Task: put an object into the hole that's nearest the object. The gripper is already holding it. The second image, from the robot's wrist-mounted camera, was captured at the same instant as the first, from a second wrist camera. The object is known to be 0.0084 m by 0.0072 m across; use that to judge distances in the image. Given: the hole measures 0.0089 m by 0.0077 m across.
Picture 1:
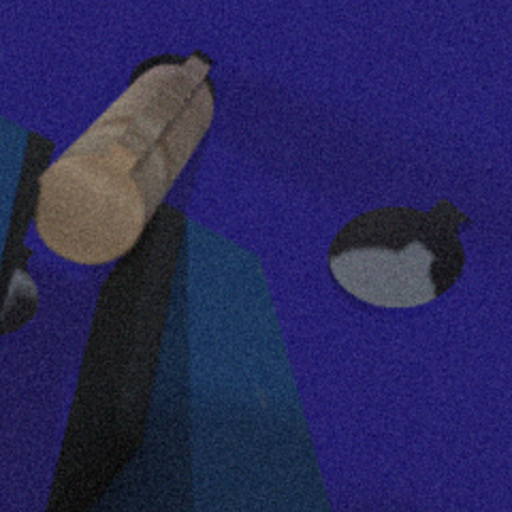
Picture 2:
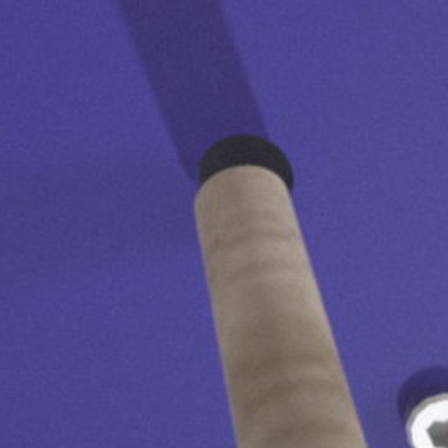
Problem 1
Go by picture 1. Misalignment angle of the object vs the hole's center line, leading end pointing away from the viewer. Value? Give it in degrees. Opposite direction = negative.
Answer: 20

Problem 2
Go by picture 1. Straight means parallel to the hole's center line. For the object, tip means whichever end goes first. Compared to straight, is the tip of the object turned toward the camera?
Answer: No
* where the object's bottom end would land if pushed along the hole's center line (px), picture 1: [176, 87]
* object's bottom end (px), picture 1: [171, 105]
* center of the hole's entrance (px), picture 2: [244, 180]
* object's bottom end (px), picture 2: [241, 203]
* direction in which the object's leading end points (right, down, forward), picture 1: [0.00, -0.26, 0.96]
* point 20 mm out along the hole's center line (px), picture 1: [140, 221]

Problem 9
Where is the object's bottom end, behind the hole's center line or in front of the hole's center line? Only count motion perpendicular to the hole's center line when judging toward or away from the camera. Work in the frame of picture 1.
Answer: in front

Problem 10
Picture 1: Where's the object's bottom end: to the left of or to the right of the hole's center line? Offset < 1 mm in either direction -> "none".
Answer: none
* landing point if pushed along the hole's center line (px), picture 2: [244, 188]
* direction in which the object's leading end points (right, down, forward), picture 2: [-0.21, -0.56, 0.80]
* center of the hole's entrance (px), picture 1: [171, 92]

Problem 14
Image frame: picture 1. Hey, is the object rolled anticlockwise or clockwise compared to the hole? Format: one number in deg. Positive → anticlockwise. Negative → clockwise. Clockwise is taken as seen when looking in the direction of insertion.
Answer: 9

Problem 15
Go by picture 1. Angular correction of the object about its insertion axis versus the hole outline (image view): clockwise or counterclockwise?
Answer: clockwise
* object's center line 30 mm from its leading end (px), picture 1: [110, 181]
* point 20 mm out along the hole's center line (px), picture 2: [223, 296]
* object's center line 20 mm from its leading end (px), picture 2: [291, 406]

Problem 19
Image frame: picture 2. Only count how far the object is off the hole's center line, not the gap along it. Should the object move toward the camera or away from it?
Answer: toward

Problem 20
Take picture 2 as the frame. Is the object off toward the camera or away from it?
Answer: away

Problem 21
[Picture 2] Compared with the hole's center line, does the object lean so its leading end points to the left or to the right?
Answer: left
